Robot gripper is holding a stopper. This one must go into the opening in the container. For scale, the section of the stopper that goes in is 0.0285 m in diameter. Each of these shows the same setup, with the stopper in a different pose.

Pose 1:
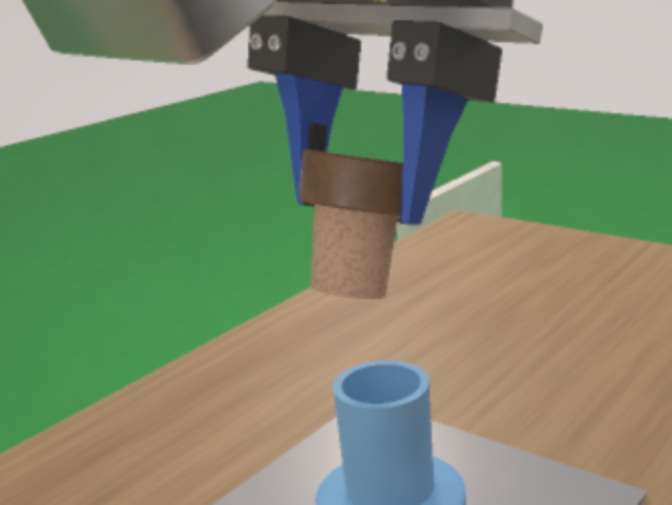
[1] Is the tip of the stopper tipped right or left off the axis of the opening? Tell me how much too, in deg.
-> 11° left
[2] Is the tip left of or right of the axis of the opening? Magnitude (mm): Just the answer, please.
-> 8.5 mm left
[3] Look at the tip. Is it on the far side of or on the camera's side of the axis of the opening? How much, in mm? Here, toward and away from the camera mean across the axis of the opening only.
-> 16.4 mm to the far side
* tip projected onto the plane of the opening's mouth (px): (356, 364)
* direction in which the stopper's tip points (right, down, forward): [-0.13, 0.95, 0.30]

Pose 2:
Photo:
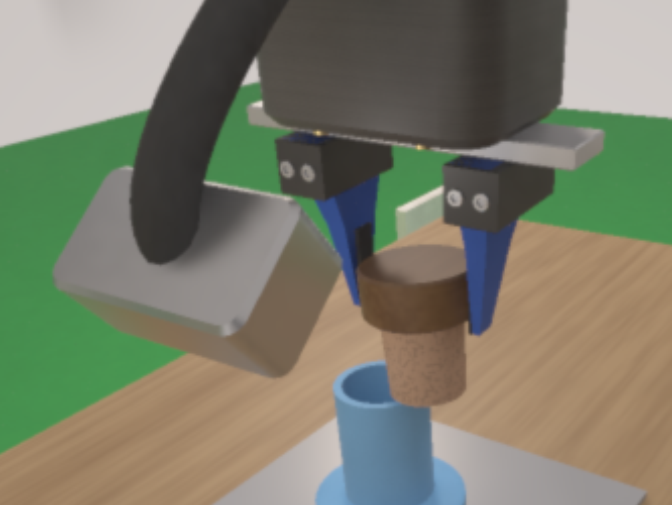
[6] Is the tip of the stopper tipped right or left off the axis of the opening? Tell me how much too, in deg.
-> 2° right
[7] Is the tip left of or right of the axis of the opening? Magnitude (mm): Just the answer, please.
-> 16.6 mm right
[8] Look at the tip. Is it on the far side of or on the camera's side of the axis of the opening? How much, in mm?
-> 7.7 mm to the camera's side
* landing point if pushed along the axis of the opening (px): (428, 390)
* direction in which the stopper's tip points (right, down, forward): [0.07, 0.87, 0.50]

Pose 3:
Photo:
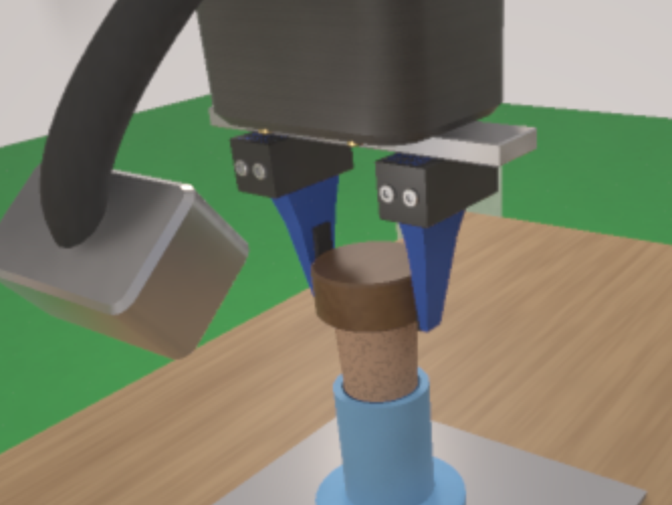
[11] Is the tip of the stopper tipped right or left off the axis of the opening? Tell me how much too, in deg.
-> 0°
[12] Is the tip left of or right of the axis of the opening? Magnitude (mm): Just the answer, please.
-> 0.0 mm
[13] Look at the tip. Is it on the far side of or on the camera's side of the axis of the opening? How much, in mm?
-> 0.0 mm
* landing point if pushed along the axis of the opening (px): (381, 383)
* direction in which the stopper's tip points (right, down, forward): [0.04, 0.84, 0.54]

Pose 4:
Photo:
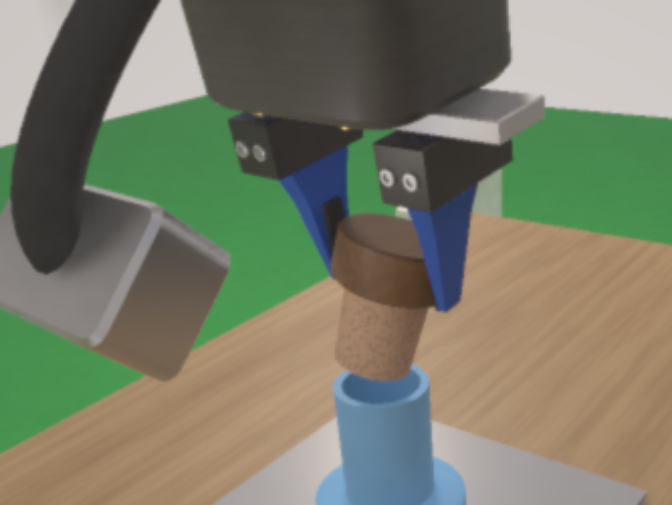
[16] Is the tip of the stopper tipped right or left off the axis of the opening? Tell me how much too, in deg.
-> 16° left
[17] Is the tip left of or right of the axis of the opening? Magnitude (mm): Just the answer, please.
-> 2.3 mm left
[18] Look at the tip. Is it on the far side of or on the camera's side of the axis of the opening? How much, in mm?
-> 5.1 mm to the camera's side
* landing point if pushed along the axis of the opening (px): (375, 390)
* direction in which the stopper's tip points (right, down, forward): [-0.24, 0.84, 0.49]

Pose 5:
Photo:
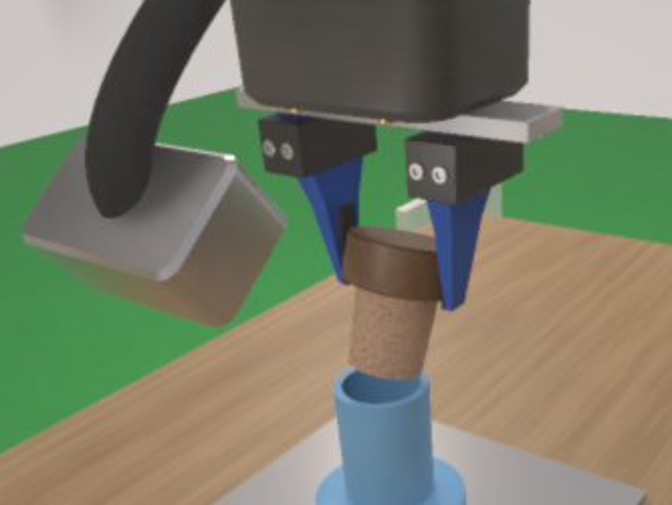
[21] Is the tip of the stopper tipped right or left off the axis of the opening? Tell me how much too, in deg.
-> 14° left
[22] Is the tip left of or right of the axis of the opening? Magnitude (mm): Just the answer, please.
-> 2.0 mm right
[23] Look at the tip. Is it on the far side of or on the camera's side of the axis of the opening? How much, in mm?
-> 2.5 mm to the far side
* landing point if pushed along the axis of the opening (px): (386, 379)
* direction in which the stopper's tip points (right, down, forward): [-0.18, 0.92, 0.34]

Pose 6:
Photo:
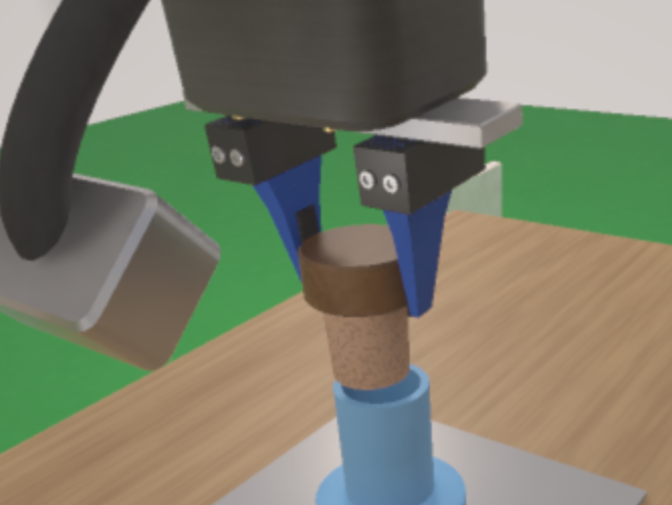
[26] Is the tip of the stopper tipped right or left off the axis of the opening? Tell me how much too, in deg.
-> 0°
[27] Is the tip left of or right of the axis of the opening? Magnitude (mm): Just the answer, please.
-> 3.0 mm left
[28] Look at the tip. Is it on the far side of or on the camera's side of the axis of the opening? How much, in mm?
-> 4.4 mm to the camera's side
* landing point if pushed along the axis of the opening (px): (373, 389)
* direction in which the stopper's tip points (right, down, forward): [0.04, 0.84, 0.54]

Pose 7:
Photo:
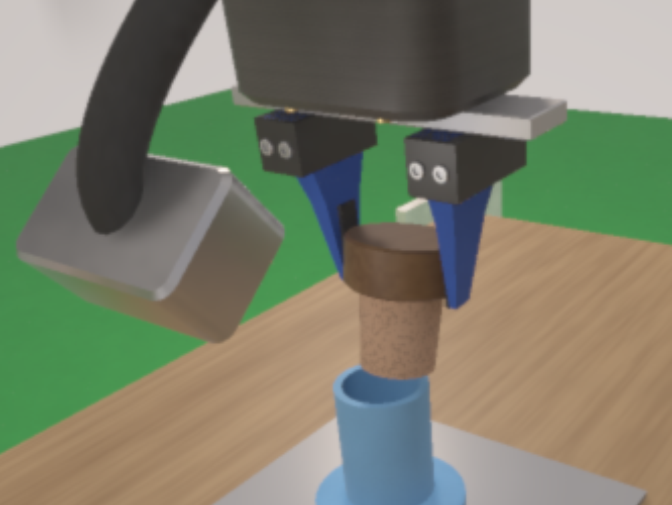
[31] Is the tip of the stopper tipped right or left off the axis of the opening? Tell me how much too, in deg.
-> 7° left
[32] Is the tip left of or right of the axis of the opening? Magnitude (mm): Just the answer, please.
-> 6.4 mm right
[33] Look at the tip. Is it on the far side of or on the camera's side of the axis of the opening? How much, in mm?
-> 0.2 mm to the far side
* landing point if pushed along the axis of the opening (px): (399, 381)
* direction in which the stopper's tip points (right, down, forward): [-0.07, 0.90, 0.44]

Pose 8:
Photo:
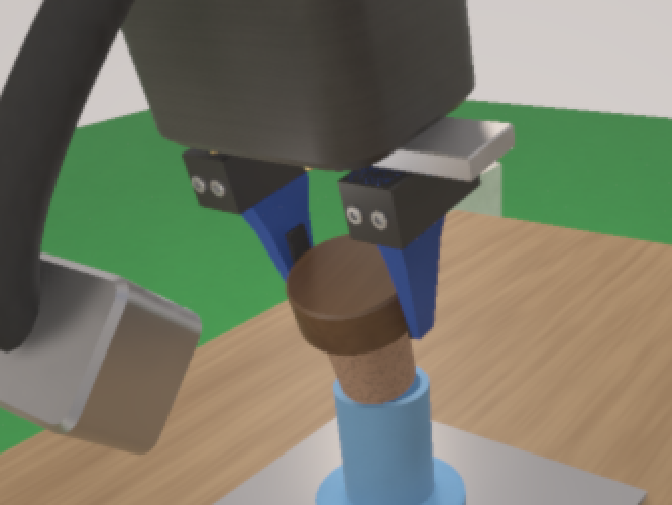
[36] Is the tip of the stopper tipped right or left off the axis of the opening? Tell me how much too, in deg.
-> 8° right
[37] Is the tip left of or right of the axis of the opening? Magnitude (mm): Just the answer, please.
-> 1.0 mm left
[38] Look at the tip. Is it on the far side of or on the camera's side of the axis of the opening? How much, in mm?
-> 8.1 mm to the camera's side
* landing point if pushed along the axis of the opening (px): (379, 394)
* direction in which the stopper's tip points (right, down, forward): [0.14, 0.63, 0.76]
